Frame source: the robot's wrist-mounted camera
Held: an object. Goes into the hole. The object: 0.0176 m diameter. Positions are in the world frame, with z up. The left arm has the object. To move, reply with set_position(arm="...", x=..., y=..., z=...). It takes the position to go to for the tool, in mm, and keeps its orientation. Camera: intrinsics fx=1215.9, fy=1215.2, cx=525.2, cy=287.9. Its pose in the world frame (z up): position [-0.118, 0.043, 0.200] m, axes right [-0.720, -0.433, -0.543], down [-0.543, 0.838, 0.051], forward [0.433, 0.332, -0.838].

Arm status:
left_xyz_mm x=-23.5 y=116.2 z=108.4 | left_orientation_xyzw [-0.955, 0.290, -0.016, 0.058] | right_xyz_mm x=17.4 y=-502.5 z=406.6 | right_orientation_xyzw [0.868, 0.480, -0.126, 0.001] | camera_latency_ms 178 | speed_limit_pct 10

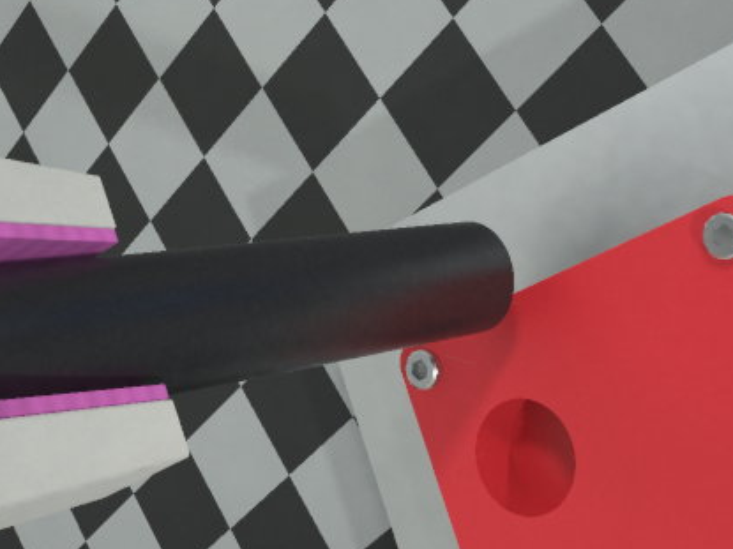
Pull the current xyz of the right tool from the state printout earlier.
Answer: x=17.4 y=-502.5 z=406.6

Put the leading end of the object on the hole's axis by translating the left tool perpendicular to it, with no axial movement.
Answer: set_position(arm="left", x=-42.7, y=138.8, z=108.4)

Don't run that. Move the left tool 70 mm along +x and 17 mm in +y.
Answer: set_position(arm="left", x=46.5, y=133.2, z=108.4)
